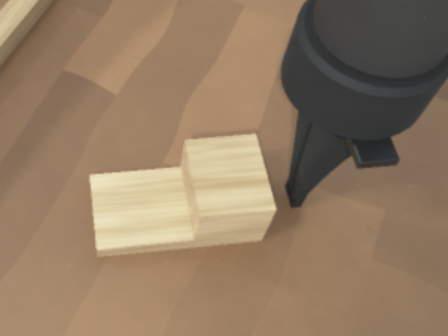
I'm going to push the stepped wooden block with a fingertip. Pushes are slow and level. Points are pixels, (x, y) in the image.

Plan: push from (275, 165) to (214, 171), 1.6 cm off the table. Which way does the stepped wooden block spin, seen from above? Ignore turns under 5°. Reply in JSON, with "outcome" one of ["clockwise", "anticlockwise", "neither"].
{"outcome": "anticlockwise"}
